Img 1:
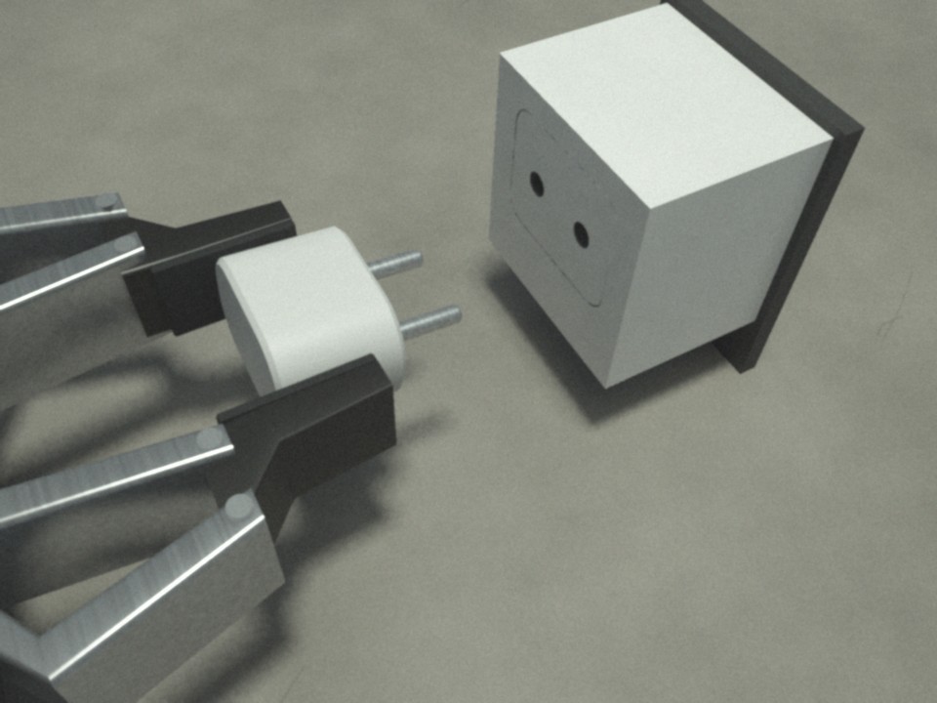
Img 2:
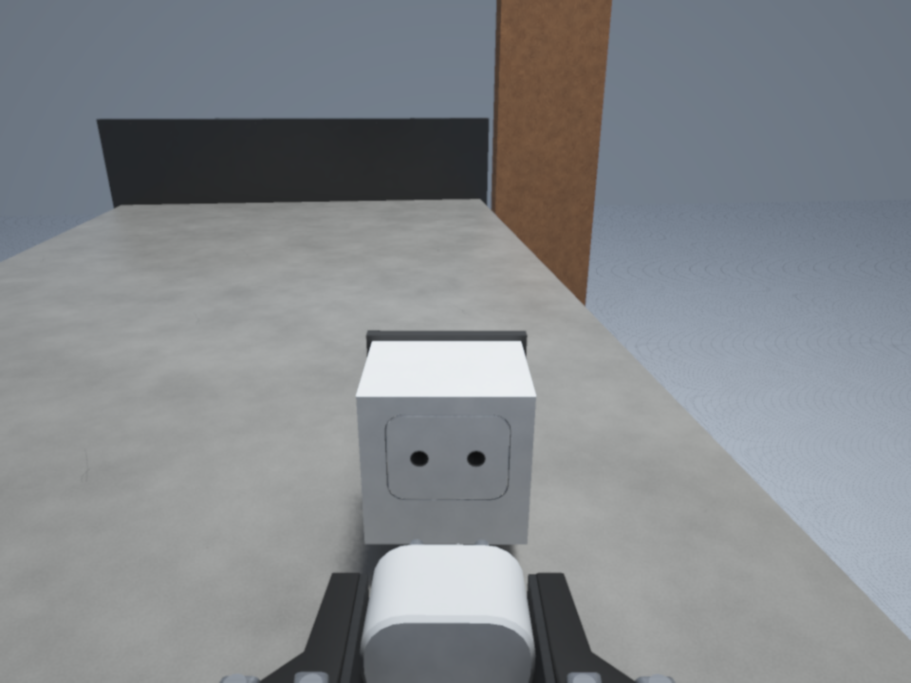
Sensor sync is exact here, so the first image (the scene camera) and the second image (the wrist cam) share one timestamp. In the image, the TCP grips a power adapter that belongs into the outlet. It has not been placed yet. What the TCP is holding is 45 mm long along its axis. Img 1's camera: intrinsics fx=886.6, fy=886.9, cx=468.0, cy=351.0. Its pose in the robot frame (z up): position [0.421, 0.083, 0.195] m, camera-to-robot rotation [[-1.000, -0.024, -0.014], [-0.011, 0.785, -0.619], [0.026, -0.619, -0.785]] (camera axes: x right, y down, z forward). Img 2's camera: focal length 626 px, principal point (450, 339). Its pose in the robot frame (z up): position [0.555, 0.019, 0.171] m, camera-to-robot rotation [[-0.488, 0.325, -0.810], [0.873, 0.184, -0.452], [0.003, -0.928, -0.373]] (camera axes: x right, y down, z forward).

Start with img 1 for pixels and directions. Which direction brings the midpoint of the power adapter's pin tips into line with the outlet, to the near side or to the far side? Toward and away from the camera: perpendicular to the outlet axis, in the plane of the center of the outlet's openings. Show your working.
Img 1: tip at (438, 284), outlet at (558, 209)
Img 2: tip at (449, 544), outlet at (447, 458)
Let g be the gap along the axis, d the offset away from img 1's camera, and s the offset downward in img 1
s ≈ 6.4 mm
In img 1 it looks 30.8 mm out along the axis: 0.89 g + 0.45 d - 0.01 s = 30.8
In img 2 it looks 0.5 mm across the axis (right is positive): -0.64 d + 0.77 s = 0.5
Solving: g = 31.2 mm, d = 6.9 mm
=> Near side
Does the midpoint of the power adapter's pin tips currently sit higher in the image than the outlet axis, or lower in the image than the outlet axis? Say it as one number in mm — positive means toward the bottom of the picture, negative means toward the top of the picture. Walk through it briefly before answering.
Tip at (438, 284), outlet at (558, 209)
Gap along the axis ≈ 31.2 mm
Pushed straight in, it lands at (555, 239)
Its miss has a component of 27.4 px toward the bottom of the picture
Scale that way ≈ 4.31 px/mm
Offset = 27.4 / 4.31 = 6.4 mm
=> 6.4
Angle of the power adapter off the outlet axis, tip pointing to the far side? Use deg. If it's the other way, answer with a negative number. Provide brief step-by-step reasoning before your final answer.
If it were straight, the power adapter would be seen about 72° from end-on
It's seen about 69° from end-on
Its back end leans 72 - 69 = 3° to the near side, so its tip points to the far side
=> 3
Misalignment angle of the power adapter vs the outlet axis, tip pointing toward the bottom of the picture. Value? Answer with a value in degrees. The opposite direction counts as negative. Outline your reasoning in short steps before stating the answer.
Tip at (438, 284)
30 mm back along its center line: (313, 323)
If it were straight, that would be at (315, 331)
The difference has a component of 7.6 px toward the top of the picture
At about 4.68 px/mm, that's 7.6 / 4.68 = 1.6 mm
Its back end leans asin(1.6 / 30) = 3° that way, so its tip points toward the bottom of the picture
=> 3
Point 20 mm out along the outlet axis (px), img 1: (482, 237)
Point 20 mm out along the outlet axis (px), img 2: (447, 494)
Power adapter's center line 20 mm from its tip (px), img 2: (448, 591)
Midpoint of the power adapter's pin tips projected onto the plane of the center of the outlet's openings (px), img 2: (449, 482)
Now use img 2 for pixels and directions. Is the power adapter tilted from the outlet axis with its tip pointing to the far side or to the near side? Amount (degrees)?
4° to the far side
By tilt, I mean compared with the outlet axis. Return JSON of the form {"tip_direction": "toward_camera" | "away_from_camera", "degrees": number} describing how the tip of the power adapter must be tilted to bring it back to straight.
{"tip_direction": "toward_camera", "degrees": 4}
